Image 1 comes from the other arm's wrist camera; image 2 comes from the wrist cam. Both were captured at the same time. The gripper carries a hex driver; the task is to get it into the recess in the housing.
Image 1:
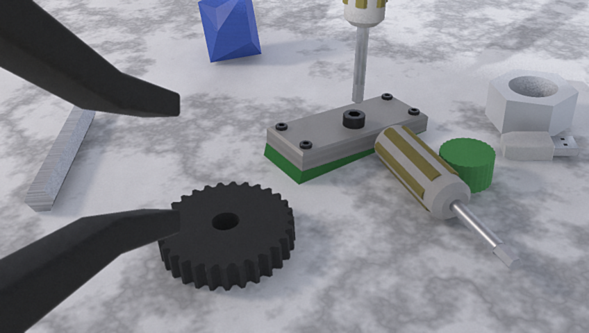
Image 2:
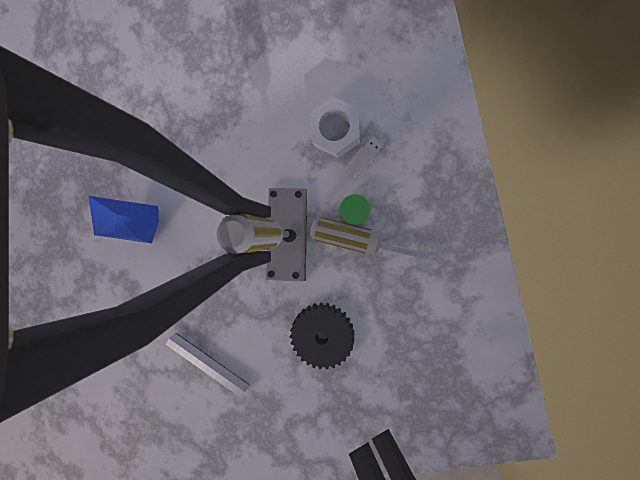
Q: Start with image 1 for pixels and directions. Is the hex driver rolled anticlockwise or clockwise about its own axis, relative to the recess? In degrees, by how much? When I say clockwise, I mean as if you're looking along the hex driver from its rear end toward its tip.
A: Can't tell exactly from this view: somewhere between 26 degrees clockwise and 8 degrees anticlockwise. I'd look again from closer, or from another side.
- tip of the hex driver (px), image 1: [357, 101]
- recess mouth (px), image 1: [354, 113]
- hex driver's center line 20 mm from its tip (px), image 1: [360, 63]
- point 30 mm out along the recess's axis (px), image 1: [358, 58]
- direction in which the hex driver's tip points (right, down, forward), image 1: [-0.02, 0.86, 0.52]
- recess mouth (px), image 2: [288, 235]
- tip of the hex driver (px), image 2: [286, 234]
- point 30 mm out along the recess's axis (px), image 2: [277, 235]
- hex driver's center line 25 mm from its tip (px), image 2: [277, 234]
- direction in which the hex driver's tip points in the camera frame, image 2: [0.13, 0.00, 0.99]
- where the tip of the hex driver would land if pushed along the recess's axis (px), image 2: [288, 234]
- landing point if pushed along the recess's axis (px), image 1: [356, 113]
